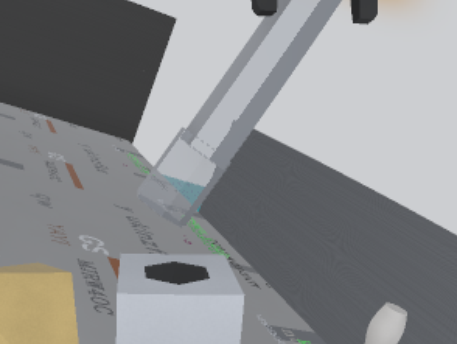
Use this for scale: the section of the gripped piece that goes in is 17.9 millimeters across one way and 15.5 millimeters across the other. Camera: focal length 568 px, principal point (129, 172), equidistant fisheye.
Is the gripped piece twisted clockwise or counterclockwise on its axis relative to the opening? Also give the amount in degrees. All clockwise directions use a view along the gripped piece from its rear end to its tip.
1 deg counterclockwise
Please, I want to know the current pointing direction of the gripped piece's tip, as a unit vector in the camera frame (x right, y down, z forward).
[-0.58, 0.81, 0.11]
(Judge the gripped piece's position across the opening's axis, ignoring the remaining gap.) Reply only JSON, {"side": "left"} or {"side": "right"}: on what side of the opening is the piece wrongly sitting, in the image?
{"side": "left"}
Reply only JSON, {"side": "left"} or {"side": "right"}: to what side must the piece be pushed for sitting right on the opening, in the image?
{"side": "right"}
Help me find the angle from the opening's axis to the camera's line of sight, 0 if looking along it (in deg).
71
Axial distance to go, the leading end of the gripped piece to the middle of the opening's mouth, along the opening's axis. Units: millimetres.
13.6 mm
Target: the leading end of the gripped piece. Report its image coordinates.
(159, 209)
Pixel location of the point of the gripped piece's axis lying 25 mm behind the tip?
(211, 136)
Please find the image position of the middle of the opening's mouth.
(176, 272)
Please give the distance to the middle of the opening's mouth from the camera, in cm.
14.9 cm
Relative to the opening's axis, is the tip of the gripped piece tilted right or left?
left
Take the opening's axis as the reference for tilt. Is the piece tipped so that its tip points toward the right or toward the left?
Its tip points toward the left.
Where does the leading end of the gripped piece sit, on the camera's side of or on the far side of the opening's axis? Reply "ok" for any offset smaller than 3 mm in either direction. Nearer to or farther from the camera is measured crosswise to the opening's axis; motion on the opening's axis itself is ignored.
far side
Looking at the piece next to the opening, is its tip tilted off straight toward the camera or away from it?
Its tip is tilted off toward the camera.
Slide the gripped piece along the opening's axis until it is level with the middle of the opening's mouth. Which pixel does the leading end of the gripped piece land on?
(157, 256)
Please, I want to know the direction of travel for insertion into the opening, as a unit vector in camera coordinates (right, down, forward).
[-0.02, 0.99, 0.15]
